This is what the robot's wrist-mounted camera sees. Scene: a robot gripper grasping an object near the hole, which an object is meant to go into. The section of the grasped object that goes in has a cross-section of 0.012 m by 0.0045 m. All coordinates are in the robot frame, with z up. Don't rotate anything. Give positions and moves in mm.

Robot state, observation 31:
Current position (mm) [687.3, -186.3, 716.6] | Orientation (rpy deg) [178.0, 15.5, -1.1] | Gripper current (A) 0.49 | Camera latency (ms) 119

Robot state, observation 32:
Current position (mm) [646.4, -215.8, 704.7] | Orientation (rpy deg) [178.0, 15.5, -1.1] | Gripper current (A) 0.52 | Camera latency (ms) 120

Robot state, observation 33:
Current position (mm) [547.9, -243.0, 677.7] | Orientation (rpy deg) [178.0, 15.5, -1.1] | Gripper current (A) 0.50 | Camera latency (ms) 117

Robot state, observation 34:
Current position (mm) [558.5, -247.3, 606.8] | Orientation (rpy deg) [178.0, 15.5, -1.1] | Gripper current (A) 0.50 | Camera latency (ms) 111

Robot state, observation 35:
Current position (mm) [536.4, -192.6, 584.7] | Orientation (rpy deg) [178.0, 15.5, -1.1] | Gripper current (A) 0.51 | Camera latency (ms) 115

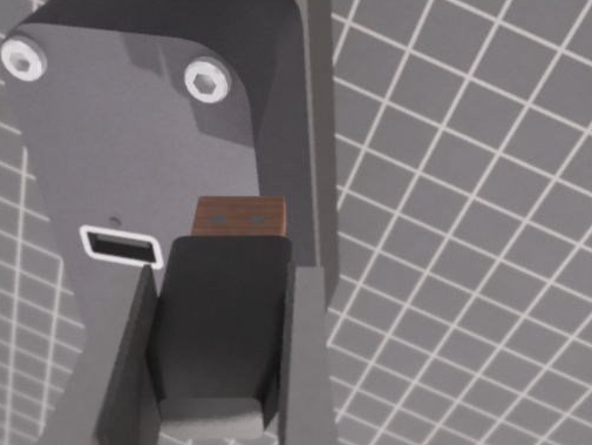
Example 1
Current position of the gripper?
[536.4, -192.6, 584.7]
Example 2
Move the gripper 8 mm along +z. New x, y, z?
[536.4, -192.6, 592.7]
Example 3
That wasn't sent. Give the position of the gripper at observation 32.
[646.4, -215.8, 704.7]
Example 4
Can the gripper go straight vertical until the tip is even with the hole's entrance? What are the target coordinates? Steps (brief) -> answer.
Now at [536.4, -192.6, 584.7]
Move by [0.0, 0.0, -9.4]
x: 536.4 + 0.0 = 536.4
y: -192.6 + 0.0 = -192.6
z: 584.7 - 9.4 = 575.3
Final answer: [536.4, -192.6, 575.3]
